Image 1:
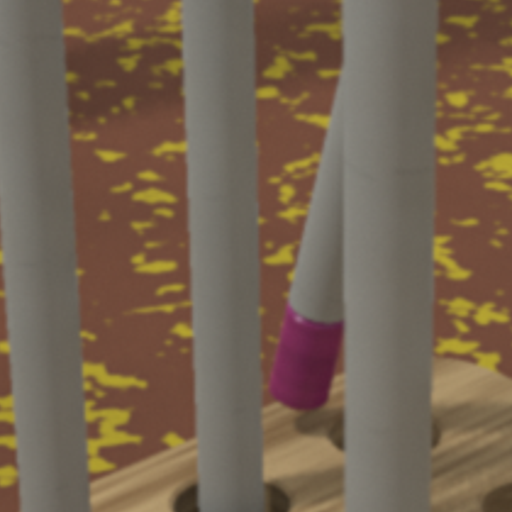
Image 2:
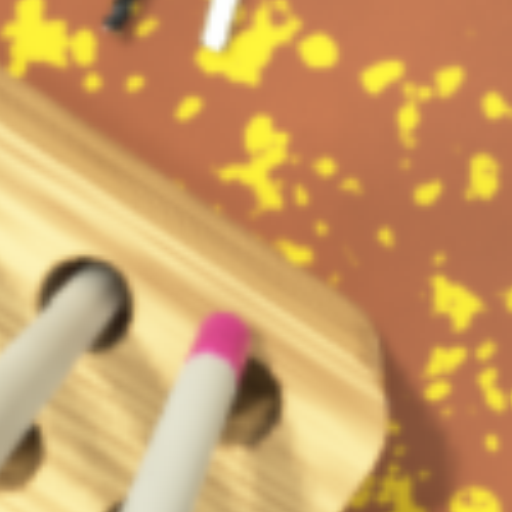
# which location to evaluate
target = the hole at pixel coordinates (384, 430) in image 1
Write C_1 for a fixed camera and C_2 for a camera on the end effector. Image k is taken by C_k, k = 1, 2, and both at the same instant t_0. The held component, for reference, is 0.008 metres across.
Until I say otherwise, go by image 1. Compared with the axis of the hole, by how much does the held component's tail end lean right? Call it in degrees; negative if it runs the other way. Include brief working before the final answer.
Leading end at [297, 397]
20 mm back along its center line: [328, 270]
If it were straight, that would be at [295, 256]
The difference has a component of 32.8 px right
At about 7.94 px/mm, that's 32.8 / 7.94 = 4.1 mm
Its tail end leans asin(4.1 / 20) = 12° that way, so its leading end points left
So: 12
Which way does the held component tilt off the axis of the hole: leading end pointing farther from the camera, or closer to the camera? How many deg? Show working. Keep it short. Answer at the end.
If it were straight, the held component would be seen about 63° from end-on
It's seen about 55° from end-on
Its tail end leans 63 - 55 = 8° closer to the camera, so its leading end points farther from the camera
So: 8 degrees farther
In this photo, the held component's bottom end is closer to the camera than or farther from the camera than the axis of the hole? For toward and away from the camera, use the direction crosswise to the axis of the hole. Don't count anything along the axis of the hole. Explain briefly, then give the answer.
Image 1: leading end at [297, 397], hole at [384, 430]
Image 2: leading end at [225, 334], hole at [234, 403]
Let g be the gap along the axis, d the offset away from image 1's camera, and s the offset to the right in image 1
s ≈ -11.4 mm
In image 1 it looks 4.3 mm out along the axis: 0.88 g + 0.47 d + 0.01 s = 4.3
In image 2 it looks -4.0 mm across the axis (right is positive): 0.88 d + 0.47 s = -4.0
Solving: g = 4.2 mm, d = 1.5 mm
So: farther
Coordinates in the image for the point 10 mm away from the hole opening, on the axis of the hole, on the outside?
[385, 362]
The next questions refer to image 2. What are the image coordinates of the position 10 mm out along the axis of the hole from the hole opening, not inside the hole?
[230, 420]
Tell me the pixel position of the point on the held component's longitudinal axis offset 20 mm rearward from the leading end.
[201, 398]
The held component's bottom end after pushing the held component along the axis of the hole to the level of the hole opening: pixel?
[227, 328]
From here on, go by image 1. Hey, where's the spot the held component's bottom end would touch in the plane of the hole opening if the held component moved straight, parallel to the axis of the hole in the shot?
[297, 425]
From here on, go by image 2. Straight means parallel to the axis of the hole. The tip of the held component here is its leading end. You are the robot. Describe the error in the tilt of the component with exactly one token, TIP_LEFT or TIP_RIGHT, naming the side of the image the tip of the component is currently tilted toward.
TIP_RIGHT
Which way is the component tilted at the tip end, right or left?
Right
